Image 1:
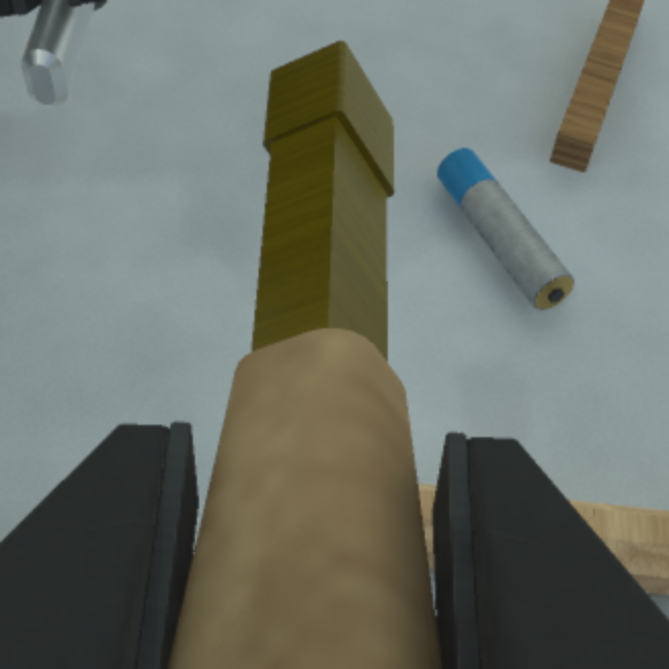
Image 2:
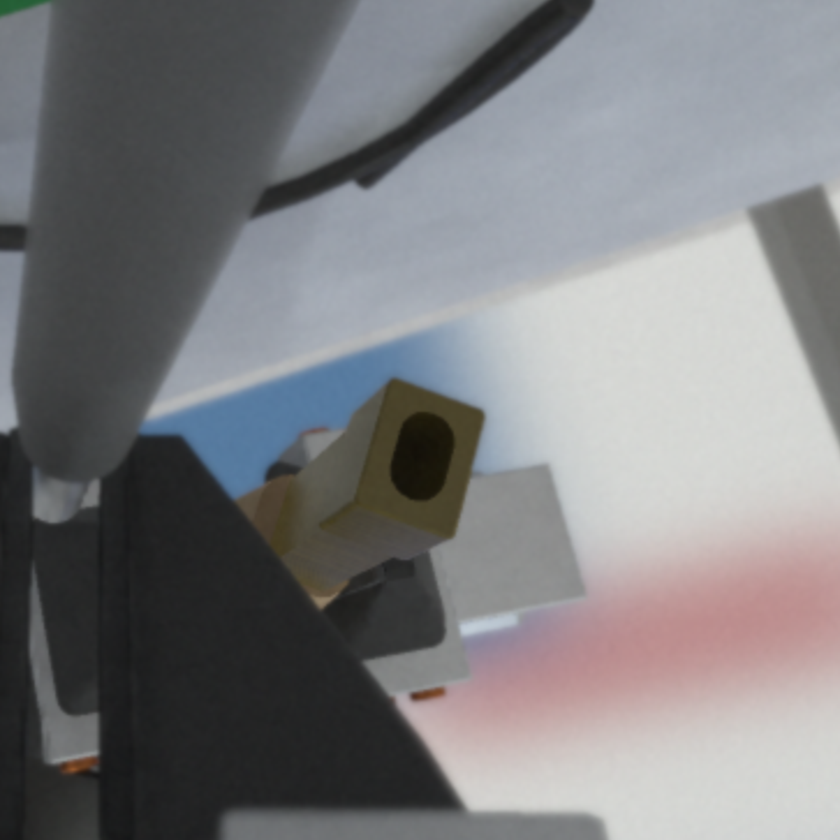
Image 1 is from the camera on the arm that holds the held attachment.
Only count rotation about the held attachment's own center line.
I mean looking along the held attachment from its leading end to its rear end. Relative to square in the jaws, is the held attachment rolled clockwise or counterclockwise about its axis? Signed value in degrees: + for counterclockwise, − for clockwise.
-30
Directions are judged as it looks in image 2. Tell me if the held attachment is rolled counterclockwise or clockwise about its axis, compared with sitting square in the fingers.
Clockwise
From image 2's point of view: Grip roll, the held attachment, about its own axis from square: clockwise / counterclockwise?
Clockwise
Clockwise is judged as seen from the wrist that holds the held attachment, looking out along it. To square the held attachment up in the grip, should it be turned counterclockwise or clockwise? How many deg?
Clockwise, 30 deg
